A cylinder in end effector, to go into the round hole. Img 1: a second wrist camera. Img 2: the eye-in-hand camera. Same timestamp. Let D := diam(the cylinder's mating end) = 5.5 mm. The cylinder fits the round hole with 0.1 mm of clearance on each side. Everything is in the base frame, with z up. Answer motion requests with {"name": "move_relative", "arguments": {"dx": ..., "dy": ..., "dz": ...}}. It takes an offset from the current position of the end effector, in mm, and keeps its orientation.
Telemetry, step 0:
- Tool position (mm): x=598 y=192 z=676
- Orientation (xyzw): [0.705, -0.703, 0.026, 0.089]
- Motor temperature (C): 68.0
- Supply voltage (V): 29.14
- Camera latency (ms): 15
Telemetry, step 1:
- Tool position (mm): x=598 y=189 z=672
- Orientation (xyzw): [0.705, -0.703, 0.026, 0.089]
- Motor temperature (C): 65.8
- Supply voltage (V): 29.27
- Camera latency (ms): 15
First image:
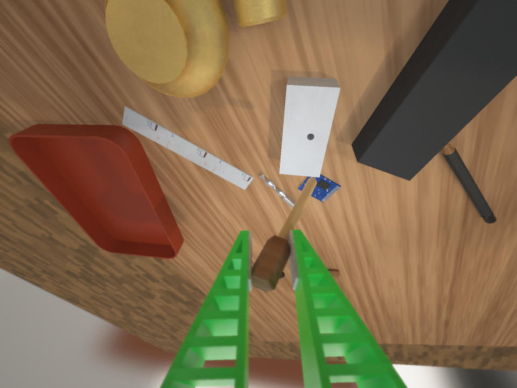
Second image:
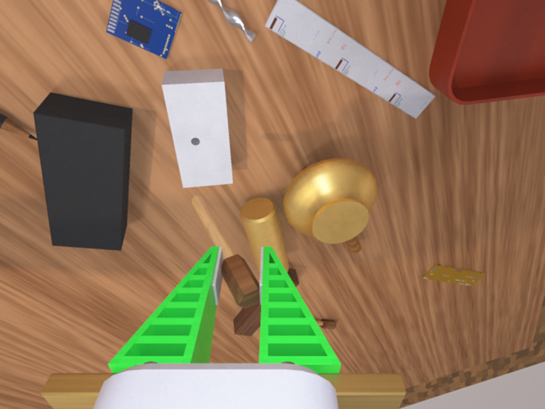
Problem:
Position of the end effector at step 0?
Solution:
x=598 y=192 z=676

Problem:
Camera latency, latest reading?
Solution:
15 ms

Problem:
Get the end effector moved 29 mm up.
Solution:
{"name": "move_relative", "arguments": {"dx": 0, "dy": 0, "dz": 29}}
